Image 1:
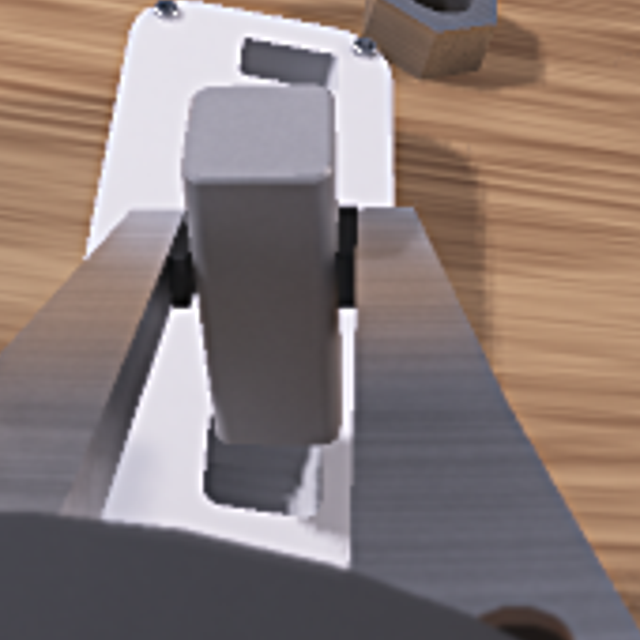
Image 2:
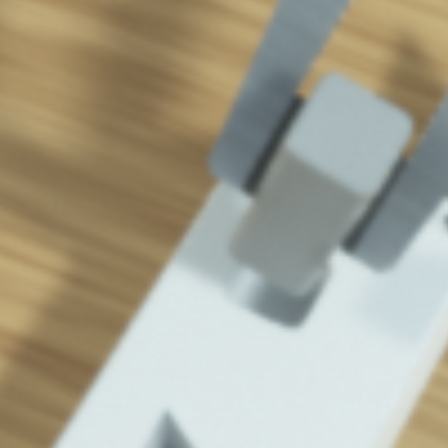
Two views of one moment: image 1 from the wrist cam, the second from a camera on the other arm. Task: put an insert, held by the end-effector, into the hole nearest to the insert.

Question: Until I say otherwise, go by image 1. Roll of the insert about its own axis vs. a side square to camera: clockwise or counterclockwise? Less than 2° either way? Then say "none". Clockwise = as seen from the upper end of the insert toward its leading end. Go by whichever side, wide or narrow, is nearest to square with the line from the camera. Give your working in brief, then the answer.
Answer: Across its leading end, its midline runs from x=222, y=398 to x=338, y=398
Square to the camera, that would run from x=222, y=402 to x=337, y=393
So it's rolled about 6° clockwise
=> clockwise

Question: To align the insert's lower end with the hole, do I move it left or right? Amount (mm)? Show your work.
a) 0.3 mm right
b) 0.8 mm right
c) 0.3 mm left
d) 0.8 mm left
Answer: Leading end at x=280, y=398, hole at x=264, y=461
Gap along the axis ≈ 14.5 mm
Pushed straight in, it lands at x=258, y=457
Its miss has a component of 6.2 px left
Scale that way ≈ 7.41 px/mm
Offset = 6.2 / 7.41 = 0.8 mm
=> b

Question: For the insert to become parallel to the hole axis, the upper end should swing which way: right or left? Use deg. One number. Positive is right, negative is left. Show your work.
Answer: Leading end at x=280, y=398
30 mm back along its center line: x=266, y=230
If it were straight, that would be at x=333, y=247
The difference has a component of 68.7 px left
At about 8.95 px/mm, that's 68.7 / 8.95 = 7.7 mm
Its upper end leans asin(7.7 / 30) = 15° that way, so its leading end points right
=> +15
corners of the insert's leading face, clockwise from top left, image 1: x=226, y=354, x=338, y=354, x=337, y=444, x=218, y=443
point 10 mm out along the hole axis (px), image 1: x=278, y=421
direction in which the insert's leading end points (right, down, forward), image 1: [0.02, 0.79, 0.62]
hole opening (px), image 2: x=278, y=280
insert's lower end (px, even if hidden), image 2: x=283, y=241
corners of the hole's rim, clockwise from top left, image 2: x=258, y=228, x=338, y=264, x=298, y=334, x=217, y=297
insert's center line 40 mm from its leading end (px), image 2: x=342, y=145
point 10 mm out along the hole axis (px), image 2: x=279, y=251
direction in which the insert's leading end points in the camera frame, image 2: [-0.27, 0.26, 0.93]
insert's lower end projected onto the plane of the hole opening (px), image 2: x=281, y=284
